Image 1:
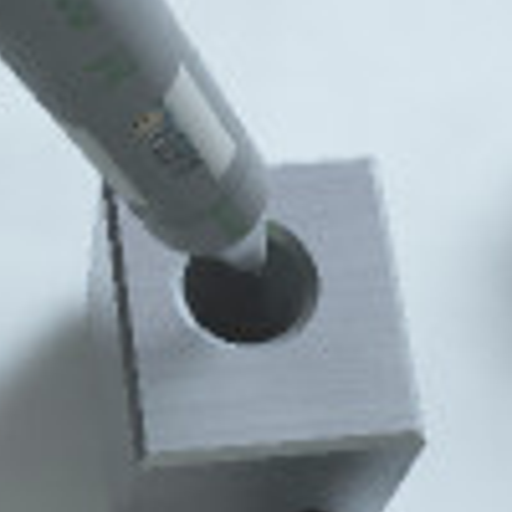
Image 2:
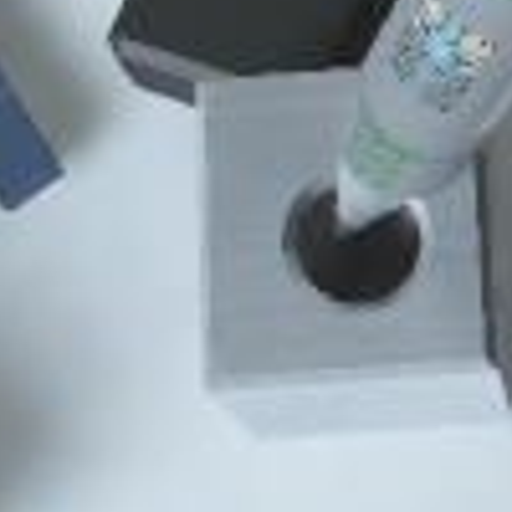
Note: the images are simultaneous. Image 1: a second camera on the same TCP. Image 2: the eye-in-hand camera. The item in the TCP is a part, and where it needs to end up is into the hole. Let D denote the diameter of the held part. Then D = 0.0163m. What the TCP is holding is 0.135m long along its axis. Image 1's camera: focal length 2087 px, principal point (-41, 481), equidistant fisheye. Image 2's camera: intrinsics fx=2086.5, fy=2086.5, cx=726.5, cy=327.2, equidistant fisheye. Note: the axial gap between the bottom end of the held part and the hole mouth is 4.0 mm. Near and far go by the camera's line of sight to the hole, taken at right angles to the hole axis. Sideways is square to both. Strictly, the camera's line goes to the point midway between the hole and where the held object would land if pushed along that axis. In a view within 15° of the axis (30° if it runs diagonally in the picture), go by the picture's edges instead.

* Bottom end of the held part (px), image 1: (261, 271)
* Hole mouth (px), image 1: (245, 282)
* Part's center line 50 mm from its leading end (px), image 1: (172, 147)
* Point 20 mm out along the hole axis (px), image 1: (264, 221)
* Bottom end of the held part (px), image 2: (340, 231)
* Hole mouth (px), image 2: (356, 239)
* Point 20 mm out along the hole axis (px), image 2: (337, 200)
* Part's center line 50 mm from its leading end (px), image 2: (436, 83)
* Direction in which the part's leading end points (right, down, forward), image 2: [-0.38, 0.29, 0.88]
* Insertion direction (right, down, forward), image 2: [-0.05, 0.20, 0.98]
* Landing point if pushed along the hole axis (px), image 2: (344, 239)
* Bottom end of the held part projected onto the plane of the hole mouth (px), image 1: (257, 282)
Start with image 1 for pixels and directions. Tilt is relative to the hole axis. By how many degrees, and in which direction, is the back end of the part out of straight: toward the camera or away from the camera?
12°, toward the camera
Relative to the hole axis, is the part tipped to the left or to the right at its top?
Left
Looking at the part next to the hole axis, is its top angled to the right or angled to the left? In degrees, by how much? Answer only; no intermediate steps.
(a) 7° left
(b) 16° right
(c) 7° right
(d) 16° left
d
